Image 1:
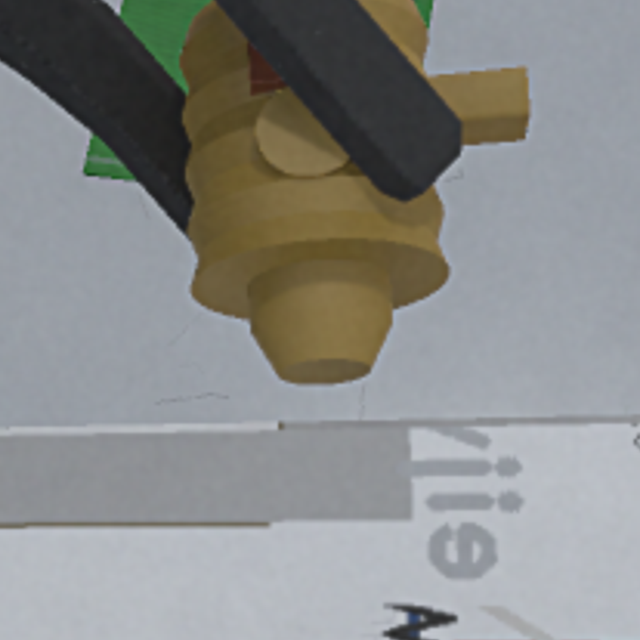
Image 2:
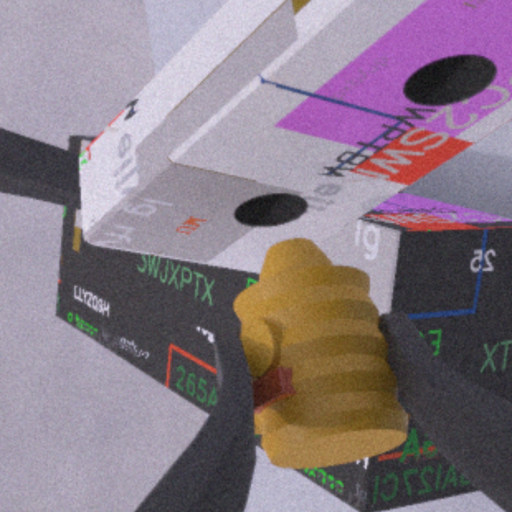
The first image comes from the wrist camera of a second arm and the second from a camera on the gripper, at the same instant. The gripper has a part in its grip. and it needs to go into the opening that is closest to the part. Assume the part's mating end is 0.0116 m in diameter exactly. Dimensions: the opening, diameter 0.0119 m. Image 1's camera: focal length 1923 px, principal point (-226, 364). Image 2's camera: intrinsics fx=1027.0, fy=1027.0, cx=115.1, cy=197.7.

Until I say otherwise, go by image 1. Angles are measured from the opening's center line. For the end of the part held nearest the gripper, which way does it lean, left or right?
left
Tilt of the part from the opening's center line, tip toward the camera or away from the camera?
Toward
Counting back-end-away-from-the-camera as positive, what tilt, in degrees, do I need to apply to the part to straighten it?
-3 degrees
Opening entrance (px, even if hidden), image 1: (383, 480)
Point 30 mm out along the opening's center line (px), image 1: (370, 134)
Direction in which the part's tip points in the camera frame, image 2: [-0.13, -0.87, 0.47]
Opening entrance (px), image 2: (270, 210)
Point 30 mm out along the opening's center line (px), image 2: (298, 387)
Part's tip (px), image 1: (324, 372)
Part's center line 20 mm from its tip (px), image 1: (308, 150)
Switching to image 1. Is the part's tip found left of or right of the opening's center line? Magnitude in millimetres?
Left, 4.4 mm
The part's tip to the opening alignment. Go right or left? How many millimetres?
Right, 4.4 mm
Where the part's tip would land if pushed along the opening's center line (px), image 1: (327, 479)
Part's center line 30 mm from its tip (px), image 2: (335, 436)
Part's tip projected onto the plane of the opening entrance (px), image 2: (282, 198)
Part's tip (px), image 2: (290, 248)
